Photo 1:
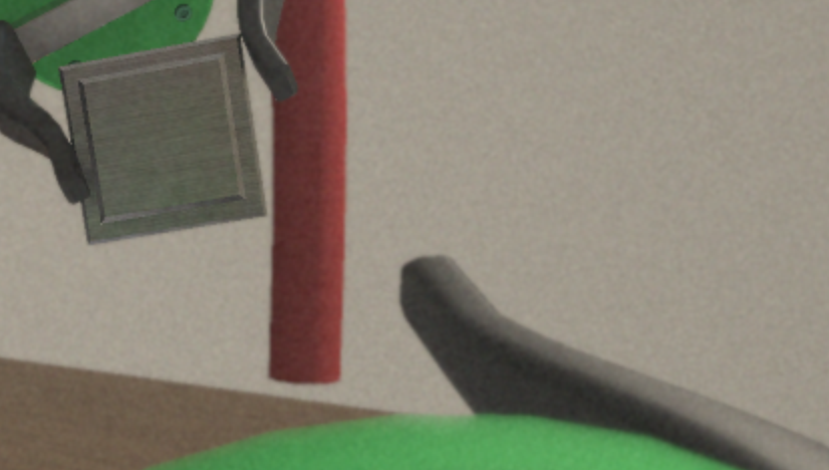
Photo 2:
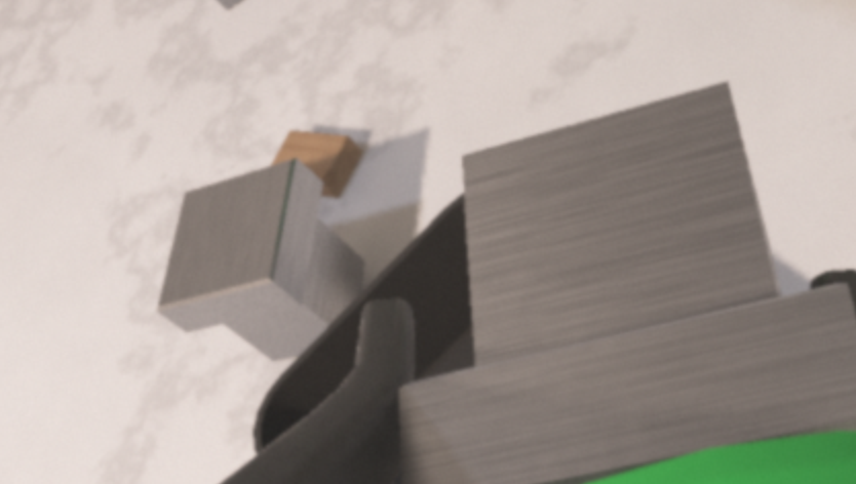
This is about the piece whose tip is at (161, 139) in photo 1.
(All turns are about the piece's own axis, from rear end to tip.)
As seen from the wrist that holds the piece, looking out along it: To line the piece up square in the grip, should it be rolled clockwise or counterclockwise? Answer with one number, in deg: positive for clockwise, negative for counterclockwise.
17
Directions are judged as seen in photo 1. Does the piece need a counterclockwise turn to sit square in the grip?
Yes
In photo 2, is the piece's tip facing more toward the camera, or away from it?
Away
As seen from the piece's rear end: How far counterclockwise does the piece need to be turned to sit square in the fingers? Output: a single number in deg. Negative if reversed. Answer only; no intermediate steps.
-17
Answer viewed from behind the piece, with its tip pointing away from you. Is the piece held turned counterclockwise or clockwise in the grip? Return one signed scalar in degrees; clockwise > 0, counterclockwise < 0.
-17
